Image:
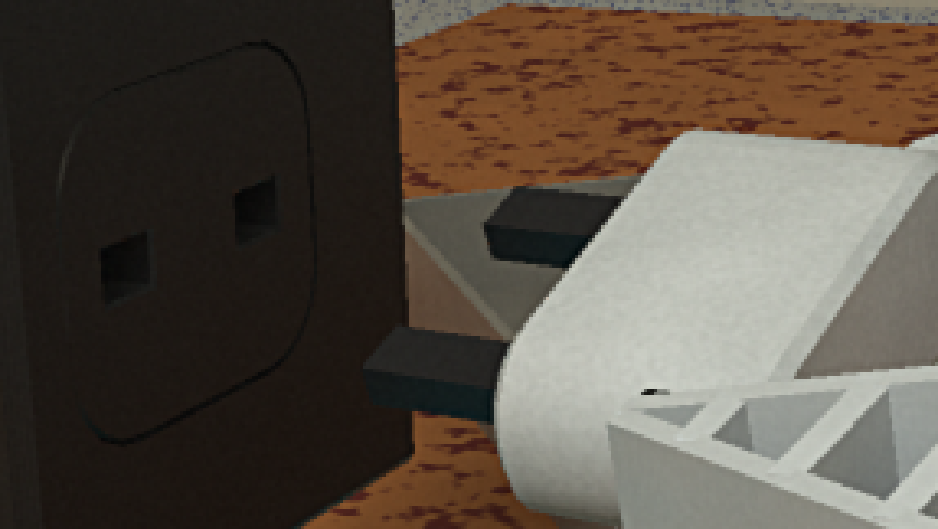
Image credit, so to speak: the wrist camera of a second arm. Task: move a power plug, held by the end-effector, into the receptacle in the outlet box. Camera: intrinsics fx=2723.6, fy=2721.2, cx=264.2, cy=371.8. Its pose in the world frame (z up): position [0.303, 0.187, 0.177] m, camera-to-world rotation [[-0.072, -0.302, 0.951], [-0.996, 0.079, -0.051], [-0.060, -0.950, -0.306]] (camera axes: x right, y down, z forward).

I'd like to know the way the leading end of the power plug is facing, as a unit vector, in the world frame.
[0.65, 0.76, 0.00]
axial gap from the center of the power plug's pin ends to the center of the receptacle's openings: 28.6 mm

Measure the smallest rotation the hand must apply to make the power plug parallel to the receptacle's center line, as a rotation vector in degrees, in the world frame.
[0, 0, 3]

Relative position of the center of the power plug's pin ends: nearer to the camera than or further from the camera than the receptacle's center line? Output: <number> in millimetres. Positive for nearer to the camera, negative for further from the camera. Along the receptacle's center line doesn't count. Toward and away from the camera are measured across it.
2.0

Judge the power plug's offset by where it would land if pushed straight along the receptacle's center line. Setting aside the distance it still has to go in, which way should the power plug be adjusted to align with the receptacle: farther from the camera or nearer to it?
Farther
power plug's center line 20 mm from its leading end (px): (638, 317)

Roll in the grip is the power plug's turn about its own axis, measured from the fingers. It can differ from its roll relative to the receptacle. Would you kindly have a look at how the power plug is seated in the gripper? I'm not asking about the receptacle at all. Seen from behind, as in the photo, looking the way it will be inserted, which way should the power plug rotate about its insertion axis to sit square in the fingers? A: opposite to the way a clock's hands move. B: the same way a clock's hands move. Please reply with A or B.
B

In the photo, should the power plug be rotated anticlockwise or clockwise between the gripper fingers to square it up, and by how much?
It should be rotated 10° clockwise between the fingers.
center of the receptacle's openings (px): (195, 239)
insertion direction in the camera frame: [-0.83, -0.12, 0.54]
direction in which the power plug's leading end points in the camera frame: [-0.81, -0.13, 0.58]

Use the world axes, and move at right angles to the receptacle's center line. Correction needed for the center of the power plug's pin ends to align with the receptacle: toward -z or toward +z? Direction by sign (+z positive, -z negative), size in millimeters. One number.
1.4

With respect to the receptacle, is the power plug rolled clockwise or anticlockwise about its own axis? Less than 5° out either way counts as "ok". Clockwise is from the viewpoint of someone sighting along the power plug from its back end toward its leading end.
anticlockwise

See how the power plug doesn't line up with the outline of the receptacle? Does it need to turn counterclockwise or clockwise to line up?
clockwise
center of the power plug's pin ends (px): (441, 290)

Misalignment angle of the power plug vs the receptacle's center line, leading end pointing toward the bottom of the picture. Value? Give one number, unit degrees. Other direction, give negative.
-1

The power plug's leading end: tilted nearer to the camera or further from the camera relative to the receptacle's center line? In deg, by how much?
3° further
